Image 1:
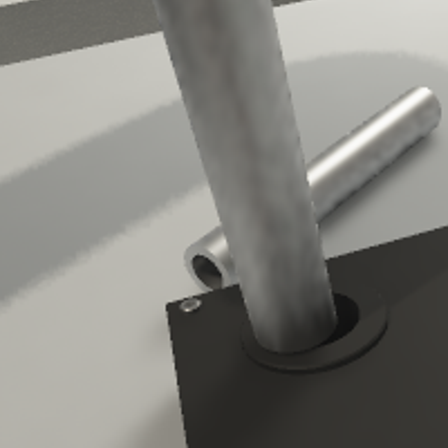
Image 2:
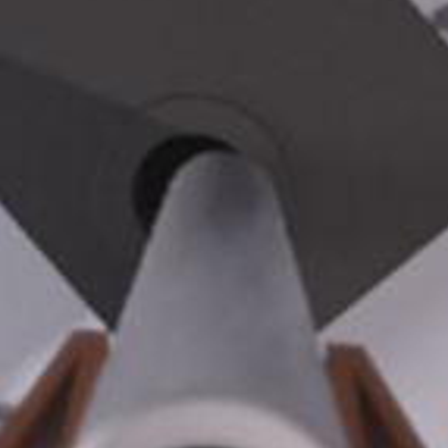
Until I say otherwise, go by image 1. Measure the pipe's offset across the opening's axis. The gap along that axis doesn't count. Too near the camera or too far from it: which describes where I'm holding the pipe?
Too near the camera.

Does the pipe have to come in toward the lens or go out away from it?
out

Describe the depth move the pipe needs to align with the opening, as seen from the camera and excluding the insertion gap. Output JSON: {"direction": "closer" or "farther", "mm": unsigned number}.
{"direction": "farther", "mm": 3}

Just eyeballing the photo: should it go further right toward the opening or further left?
It should go further right.
